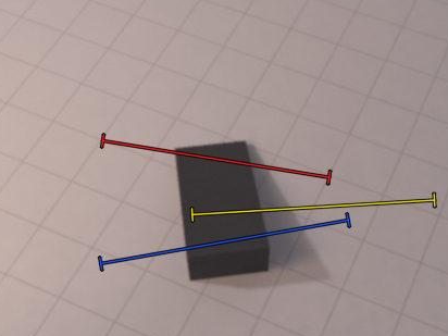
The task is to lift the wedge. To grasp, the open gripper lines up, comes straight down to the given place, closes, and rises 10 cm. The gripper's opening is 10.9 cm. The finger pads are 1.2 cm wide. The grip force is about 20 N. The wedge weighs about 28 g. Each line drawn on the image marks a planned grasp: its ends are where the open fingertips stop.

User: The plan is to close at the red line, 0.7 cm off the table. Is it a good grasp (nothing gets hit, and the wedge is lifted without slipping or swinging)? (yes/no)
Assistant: no
